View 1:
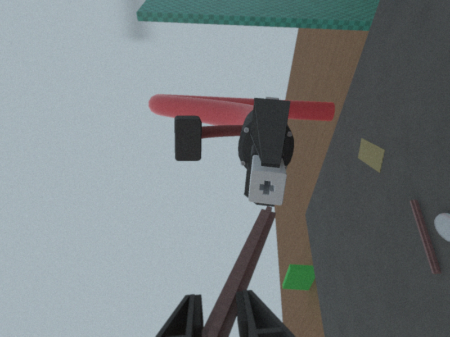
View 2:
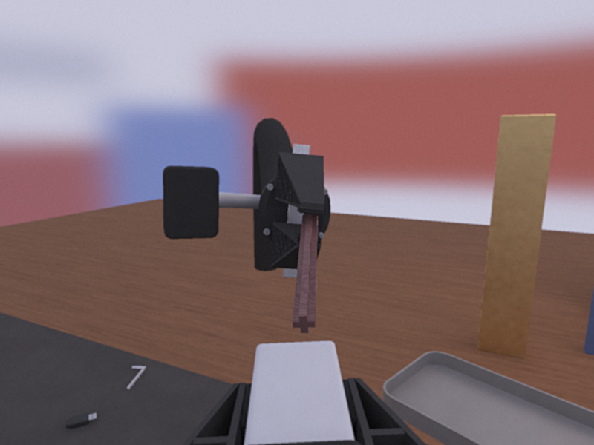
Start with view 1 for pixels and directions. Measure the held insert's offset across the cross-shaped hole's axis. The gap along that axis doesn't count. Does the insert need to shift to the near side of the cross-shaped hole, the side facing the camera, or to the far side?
near

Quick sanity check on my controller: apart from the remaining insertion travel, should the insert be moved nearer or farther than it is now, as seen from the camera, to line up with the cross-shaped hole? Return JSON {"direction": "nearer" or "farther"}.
{"direction": "nearer"}

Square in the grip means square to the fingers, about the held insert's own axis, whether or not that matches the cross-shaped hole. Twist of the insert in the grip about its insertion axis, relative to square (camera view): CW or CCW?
CW

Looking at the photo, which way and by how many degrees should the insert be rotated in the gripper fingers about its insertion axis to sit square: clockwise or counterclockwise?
counterclockwise, 9°

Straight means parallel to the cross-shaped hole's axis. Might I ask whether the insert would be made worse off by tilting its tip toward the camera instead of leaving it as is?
Yes

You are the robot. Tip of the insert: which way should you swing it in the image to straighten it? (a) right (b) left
b
